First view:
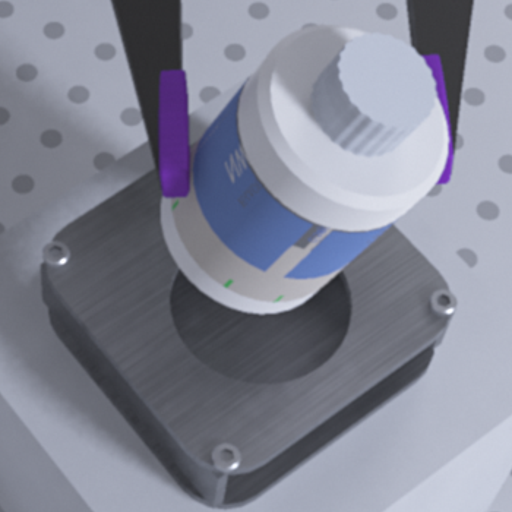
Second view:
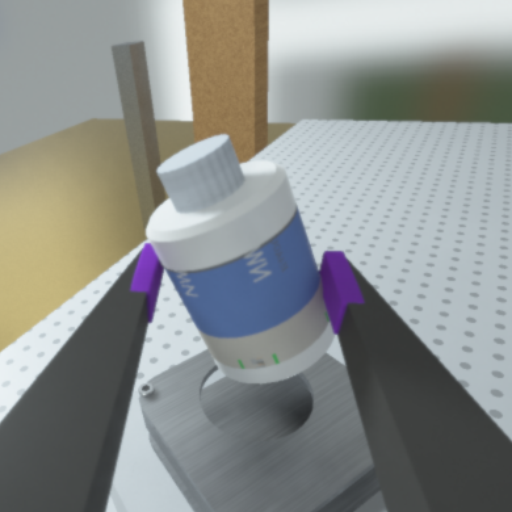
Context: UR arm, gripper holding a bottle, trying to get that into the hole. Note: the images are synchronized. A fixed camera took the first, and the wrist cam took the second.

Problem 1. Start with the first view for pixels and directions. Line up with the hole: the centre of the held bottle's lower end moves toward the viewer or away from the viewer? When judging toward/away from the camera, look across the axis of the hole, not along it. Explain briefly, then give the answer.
The first view: leading end at x=244, y=231, hole at x=260, y=300
The second view: leading end at x=273, y=341, hole at x=255, y=392
Let g be the gap along the axis, d the offset away from the first view's camera, and s the offset to the right in the first view
s ≈ -6.6 mm
In the first view it looks 14.8 mm out along the axis: 0.47 g + 0.88 d + 0.02 s = 14.8
In the second view it looks 17.3 mm out along the axis: 0.66 g - 0.74 d + 0.11 s = 17.3
Solving: g = 29.0 mm, d = 1.5 mm
So: Toward
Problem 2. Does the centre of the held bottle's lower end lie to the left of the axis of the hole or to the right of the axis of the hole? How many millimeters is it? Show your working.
Leading end at x=244, y=231, hole at x=260, y=300
Gap along the axis ≈ 29.1 mm
Pushed straight in, it lands at x=234, y=290
Its miss has a component of 27.5 px to the left
Scale that way ≈ 4.17 px/mm
Offset = 27.5 / 4.17 = 6.6 mm
So: 6.6 mm left
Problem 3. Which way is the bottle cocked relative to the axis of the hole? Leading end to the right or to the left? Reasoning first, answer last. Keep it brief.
Leading end at x=244, y=231
50 mm back along its center line: x=344, y=125
If it were straight, that would be at x=263, y=107
The difference has a component of 83.1 px to the right
At about 5.04 px/mm, that's 83.1 / 5.04 = 16.5 mm
Its top leans asin(16.5 / 50) = 19° that way, so its leading end points to the left
So: Left
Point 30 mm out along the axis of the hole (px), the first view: x=272, y=239
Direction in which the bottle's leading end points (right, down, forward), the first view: [-0.32, 0.41, 0.86]
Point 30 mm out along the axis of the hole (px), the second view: x=254, y=334
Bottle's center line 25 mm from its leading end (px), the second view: x=248, y=283
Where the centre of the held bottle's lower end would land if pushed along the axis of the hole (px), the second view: x=271, y=398
